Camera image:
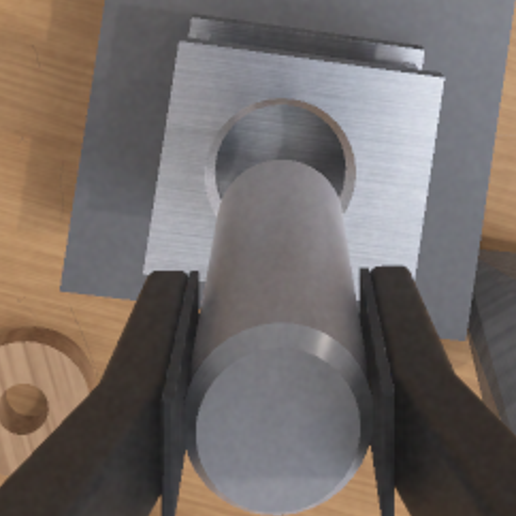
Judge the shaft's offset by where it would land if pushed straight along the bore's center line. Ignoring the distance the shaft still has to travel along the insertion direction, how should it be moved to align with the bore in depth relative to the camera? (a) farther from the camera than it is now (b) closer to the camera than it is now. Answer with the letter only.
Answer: b
